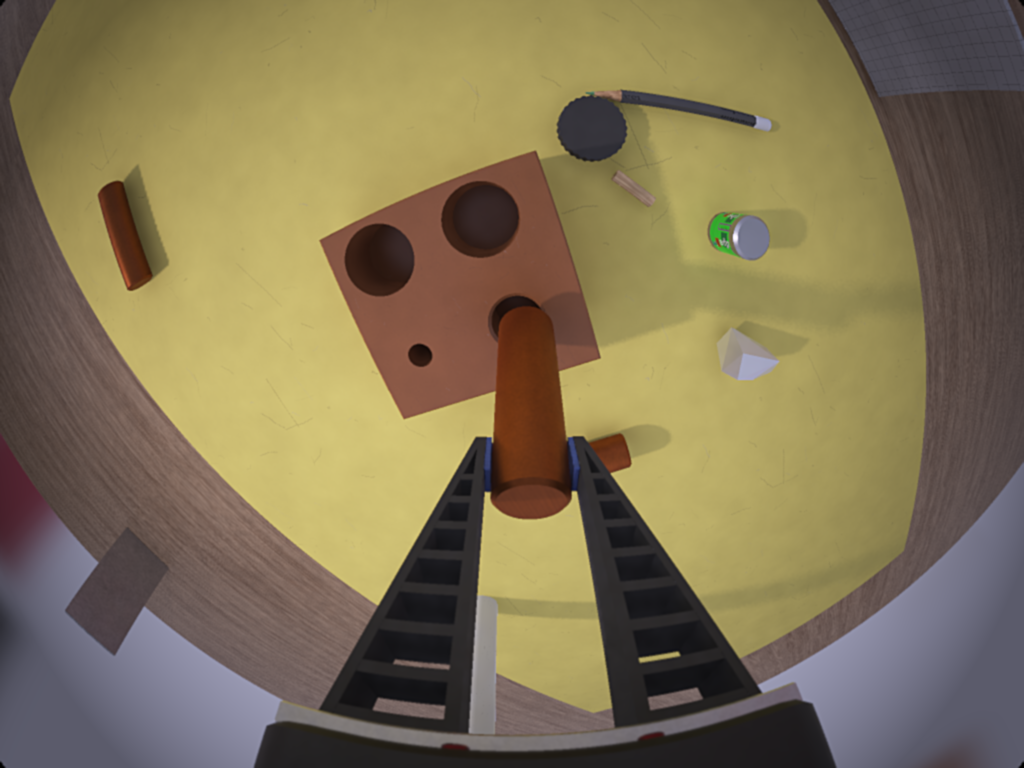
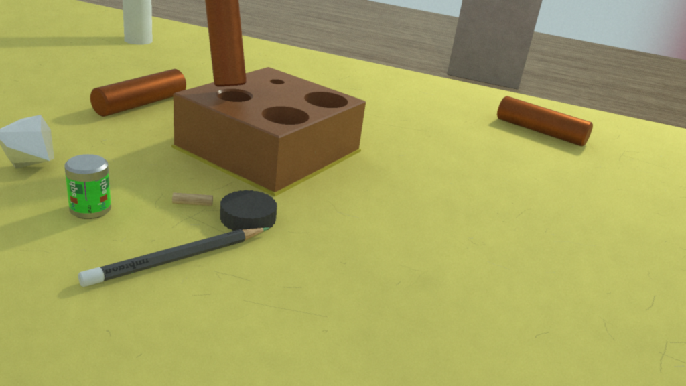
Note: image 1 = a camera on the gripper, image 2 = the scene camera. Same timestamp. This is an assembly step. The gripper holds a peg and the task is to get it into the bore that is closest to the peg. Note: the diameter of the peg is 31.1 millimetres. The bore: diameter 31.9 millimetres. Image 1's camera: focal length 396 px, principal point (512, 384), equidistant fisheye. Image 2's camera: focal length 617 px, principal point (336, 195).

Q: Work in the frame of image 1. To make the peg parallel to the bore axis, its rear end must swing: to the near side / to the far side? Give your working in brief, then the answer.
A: If it were straight, the peg would be seen about 18° from end-on
It's seen about 35° from end-on
Its rear end leans 35 - 18 = 17° to the far side, so its tip points to the near side
=> Near side
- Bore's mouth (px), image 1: (517, 322)
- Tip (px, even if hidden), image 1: (526, 327)
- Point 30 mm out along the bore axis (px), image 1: (518, 338)
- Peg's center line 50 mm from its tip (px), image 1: (528, 388)
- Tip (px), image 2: (230, 85)
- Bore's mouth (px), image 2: (234, 95)
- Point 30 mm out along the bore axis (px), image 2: (235, 65)
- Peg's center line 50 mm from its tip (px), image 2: (225, 31)
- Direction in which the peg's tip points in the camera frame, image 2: [0.06, 0.97, 0.25]
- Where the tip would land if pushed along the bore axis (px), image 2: (230, 95)
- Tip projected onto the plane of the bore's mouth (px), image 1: (525, 322)

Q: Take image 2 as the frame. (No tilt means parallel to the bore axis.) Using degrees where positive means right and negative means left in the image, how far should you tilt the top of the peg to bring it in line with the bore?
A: 8°

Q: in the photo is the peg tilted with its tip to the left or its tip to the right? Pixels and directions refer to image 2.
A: right
